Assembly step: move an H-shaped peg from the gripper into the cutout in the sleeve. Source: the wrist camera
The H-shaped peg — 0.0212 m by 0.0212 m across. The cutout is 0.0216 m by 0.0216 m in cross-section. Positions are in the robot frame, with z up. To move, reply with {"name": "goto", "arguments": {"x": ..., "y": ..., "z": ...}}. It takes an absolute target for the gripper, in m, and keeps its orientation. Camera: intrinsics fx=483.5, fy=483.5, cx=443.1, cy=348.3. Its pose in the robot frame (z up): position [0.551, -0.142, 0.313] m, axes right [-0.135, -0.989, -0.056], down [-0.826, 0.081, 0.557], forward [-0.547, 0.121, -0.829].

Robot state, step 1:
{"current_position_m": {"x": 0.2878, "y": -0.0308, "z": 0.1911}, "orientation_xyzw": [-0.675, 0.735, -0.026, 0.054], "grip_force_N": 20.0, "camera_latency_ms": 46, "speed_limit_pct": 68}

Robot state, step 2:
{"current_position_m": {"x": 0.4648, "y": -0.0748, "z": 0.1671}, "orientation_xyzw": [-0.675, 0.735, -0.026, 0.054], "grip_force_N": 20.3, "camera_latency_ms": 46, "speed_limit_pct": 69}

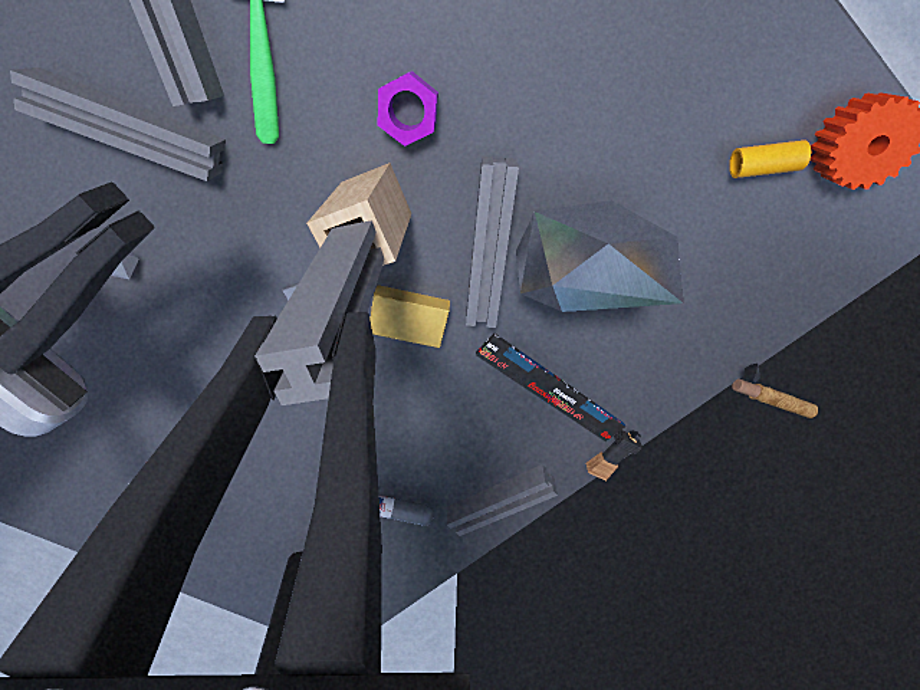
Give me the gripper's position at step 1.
{"x": 0.2878, "y": -0.0308, "z": 0.1911}

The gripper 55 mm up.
{"name": "goto", "arguments": {"x": 0.4648, "y": -0.0748, "z": 0.2221}}
